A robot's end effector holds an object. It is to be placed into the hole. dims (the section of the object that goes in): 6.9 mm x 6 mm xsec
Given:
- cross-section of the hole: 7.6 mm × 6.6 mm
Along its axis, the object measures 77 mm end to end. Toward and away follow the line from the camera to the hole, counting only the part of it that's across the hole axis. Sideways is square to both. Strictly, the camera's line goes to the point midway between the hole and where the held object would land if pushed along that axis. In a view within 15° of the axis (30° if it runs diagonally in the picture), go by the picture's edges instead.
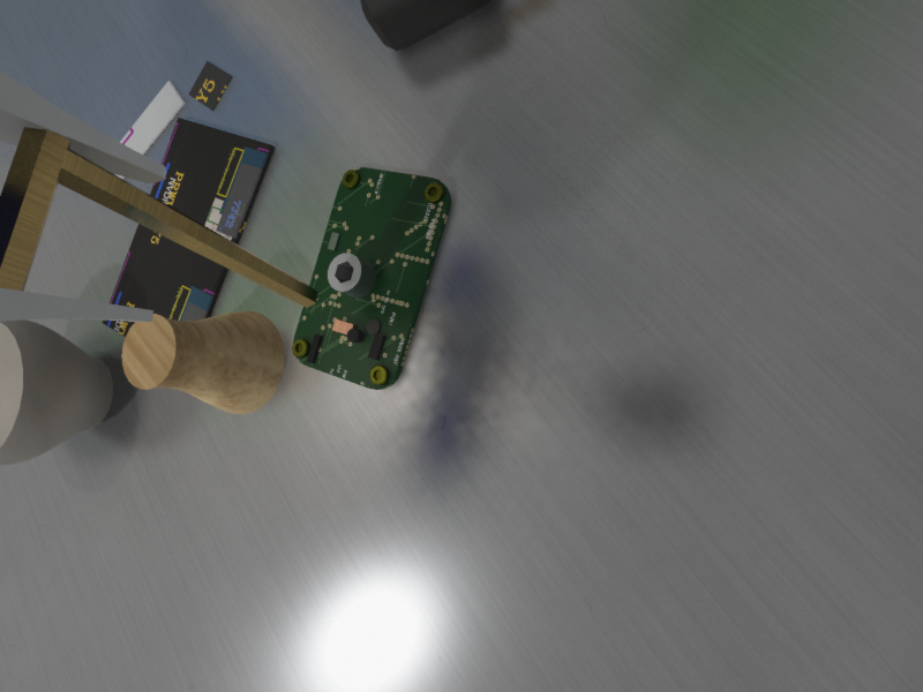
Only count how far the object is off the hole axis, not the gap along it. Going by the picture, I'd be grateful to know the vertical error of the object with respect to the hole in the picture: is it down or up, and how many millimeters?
Down, 11 mm
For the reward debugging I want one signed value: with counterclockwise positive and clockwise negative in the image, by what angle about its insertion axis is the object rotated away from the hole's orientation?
12°
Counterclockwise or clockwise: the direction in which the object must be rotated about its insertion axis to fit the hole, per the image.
clockwise
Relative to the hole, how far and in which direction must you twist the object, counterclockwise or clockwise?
Twist it 12° clockwise.
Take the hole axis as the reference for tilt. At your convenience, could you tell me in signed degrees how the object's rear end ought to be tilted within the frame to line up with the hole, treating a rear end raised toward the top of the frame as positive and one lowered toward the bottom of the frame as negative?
-7°
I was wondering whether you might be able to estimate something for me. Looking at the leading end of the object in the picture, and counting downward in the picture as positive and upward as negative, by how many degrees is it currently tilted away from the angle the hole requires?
+7°
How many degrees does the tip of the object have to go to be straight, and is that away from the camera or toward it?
3°, away from the camera
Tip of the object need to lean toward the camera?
No
